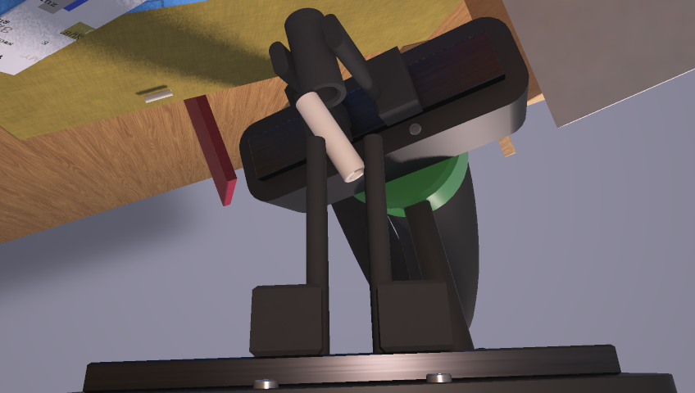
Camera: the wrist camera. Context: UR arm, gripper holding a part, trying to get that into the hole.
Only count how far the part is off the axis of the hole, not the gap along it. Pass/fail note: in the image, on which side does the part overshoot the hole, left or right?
Left
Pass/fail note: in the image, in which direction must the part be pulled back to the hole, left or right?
Right
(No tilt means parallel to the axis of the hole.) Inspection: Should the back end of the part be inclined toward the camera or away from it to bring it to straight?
The back end should be inclined 3° toward the camera.
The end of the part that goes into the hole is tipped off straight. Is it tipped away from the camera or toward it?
toward
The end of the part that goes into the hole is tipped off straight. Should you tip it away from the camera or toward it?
away
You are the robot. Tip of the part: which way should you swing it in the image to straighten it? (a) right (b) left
a
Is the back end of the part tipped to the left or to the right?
right
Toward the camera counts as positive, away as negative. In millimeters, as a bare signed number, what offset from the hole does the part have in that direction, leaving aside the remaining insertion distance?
2.4
